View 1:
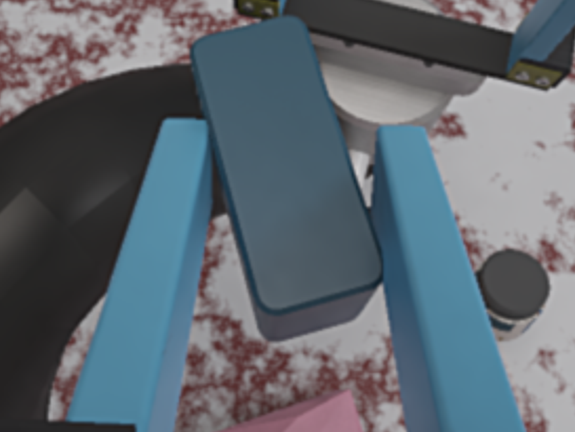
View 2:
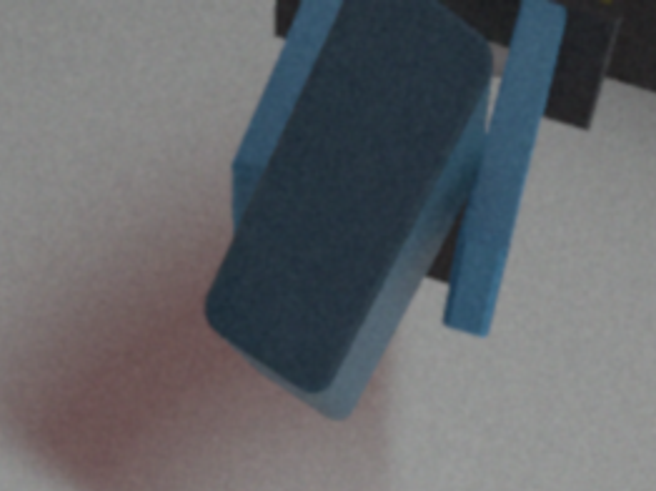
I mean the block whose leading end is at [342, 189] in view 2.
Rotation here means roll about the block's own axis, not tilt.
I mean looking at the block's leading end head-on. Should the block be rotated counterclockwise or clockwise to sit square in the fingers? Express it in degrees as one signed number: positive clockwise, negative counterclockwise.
-17.5

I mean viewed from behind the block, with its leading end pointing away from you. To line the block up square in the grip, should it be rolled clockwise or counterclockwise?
Clockwise

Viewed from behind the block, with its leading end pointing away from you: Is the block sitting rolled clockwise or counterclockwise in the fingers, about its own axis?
Counterclockwise

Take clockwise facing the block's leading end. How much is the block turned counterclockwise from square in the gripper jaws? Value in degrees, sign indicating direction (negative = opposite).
-17.5
